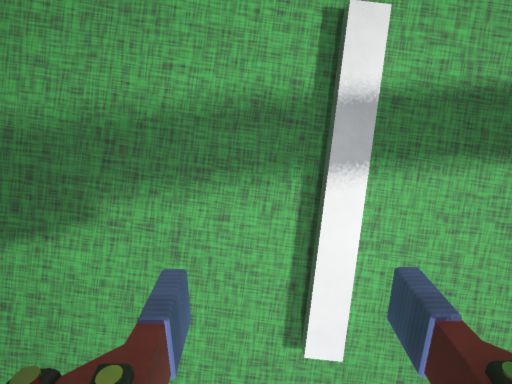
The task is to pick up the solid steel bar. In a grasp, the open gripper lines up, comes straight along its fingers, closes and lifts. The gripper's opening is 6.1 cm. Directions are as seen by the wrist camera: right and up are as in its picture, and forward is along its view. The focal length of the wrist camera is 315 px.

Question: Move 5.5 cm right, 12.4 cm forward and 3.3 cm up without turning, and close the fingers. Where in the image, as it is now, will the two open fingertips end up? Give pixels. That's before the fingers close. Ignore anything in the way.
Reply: [306, 189] and [393, 188]

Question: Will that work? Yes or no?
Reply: Yes
